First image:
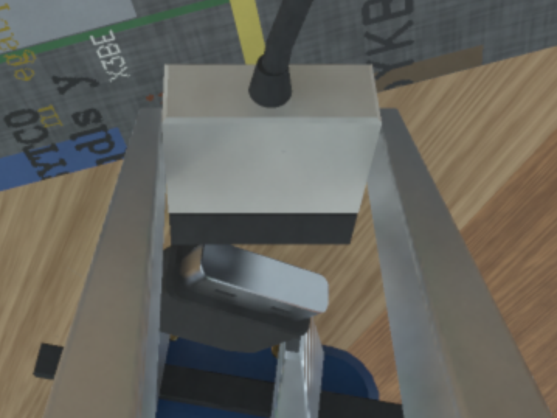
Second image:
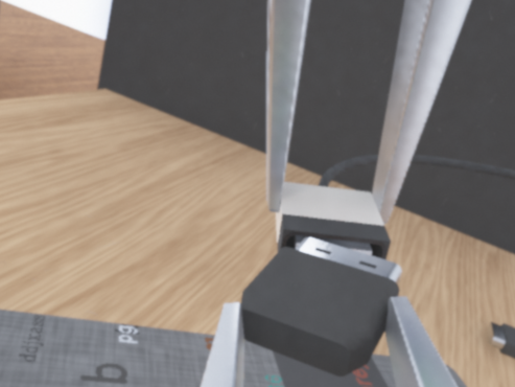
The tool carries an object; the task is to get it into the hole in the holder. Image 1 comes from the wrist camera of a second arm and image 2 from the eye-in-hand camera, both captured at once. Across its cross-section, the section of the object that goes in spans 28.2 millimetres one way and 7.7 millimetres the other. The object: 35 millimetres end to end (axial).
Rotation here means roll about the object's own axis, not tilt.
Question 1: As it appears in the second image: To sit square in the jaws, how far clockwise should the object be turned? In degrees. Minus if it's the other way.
-3
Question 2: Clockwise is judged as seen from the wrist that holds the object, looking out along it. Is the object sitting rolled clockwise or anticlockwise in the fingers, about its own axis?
Clockwise
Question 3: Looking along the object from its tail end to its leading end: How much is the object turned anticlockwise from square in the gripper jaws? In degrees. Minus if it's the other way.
-3
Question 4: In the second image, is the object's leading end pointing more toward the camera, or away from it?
Away
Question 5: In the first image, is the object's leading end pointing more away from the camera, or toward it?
Toward
